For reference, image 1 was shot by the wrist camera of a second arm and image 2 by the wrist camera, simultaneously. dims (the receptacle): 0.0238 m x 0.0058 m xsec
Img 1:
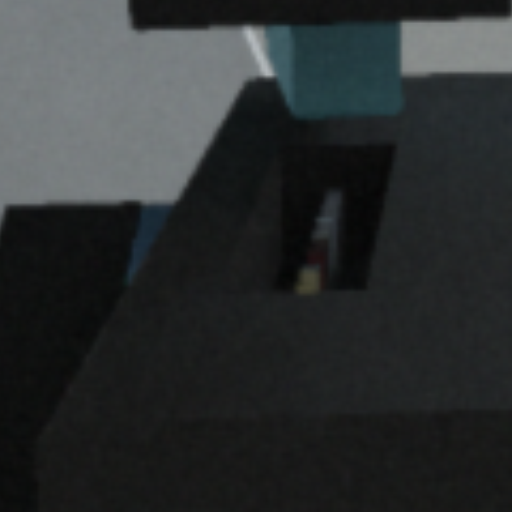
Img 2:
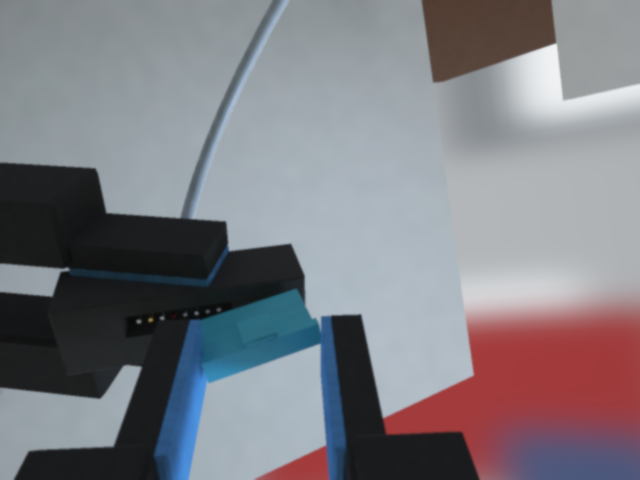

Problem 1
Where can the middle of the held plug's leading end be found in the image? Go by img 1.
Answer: (327, 84)
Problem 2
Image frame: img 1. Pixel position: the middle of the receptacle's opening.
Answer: (317, 209)
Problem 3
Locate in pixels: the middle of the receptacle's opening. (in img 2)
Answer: (179, 319)
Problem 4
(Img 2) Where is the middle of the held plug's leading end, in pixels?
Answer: (249, 312)
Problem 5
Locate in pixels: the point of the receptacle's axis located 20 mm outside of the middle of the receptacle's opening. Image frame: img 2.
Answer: (182, 383)
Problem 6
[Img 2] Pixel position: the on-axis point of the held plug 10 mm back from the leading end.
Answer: (259, 340)
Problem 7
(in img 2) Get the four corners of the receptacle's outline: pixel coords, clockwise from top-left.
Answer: (121, 317), (232, 301), (234, 321), (125, 338)
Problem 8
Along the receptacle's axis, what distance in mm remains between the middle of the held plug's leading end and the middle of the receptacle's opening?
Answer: 2.3 mm
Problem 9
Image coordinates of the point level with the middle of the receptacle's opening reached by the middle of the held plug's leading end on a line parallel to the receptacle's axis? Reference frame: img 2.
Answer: (248, 306)
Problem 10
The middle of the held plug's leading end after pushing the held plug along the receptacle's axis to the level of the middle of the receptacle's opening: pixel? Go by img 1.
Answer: (328, 128)
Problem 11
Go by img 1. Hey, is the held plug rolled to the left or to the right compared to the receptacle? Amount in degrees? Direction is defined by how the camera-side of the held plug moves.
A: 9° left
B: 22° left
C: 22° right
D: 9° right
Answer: D
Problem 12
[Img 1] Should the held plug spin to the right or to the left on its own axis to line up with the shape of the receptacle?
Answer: left
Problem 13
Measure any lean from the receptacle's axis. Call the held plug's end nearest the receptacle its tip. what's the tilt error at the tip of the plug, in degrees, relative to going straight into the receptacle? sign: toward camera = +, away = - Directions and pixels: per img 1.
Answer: +4°
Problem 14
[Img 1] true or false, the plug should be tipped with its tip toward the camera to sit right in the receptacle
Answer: false
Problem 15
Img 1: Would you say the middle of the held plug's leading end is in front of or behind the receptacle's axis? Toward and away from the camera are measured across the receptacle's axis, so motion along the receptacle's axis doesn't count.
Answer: behind
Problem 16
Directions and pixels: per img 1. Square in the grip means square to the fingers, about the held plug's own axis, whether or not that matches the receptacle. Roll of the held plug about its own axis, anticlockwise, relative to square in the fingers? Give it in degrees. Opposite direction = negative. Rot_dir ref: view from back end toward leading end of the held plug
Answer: +9
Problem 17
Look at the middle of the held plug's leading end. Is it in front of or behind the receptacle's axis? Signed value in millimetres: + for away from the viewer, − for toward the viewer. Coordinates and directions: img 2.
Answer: -0.6
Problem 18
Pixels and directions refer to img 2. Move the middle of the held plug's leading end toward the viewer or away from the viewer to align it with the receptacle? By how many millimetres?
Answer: away, 0.6 mm
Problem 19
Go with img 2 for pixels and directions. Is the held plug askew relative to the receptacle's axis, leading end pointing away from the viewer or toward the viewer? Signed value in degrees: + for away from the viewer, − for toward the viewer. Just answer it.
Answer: 0
